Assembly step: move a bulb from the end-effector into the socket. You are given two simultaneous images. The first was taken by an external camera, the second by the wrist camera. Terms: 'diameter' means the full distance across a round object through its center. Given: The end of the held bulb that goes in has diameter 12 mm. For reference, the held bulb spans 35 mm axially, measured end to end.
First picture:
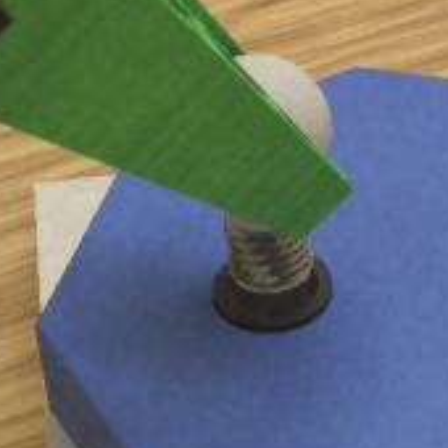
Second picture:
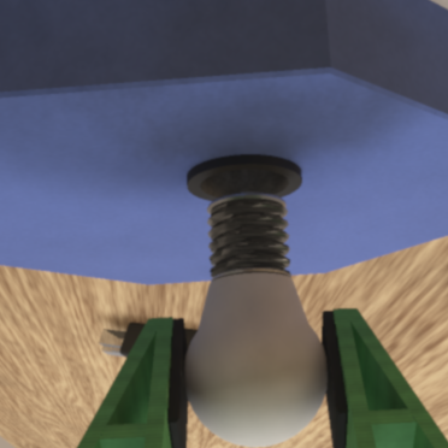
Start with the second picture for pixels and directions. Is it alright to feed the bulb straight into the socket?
Yes. It's lined up and straight, so slide it straight in.
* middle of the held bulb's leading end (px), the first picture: (271,268)
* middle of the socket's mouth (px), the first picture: (272,285)
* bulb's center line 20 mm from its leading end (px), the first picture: (259,157)
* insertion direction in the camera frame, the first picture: [0.03, 0.75, 0.66]
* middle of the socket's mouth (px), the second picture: (244,185)
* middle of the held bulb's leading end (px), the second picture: (246,204)
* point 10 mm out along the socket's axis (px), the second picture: (247,250)
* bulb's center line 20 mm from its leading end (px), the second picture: (254,338)
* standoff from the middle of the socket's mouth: 2.9 mm
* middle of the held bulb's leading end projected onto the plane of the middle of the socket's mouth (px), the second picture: (246,185)
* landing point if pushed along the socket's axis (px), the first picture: (272,284)
